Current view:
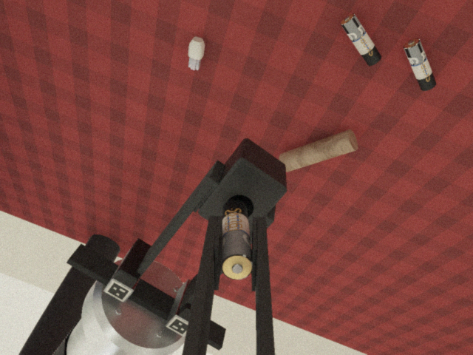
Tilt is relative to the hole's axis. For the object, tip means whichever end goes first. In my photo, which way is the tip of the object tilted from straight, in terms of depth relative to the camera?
Away from the camera
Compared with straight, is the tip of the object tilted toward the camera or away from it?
The tip is tilted 2° away from the camera.
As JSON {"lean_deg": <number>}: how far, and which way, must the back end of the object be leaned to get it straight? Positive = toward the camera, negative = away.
{"lean_deg": -2}
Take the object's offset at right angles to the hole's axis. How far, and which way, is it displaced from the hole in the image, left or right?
3 mm left
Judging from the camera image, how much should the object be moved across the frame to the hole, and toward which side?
3 mm toward the right
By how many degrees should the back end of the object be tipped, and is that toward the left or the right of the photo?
7°, toward the left.
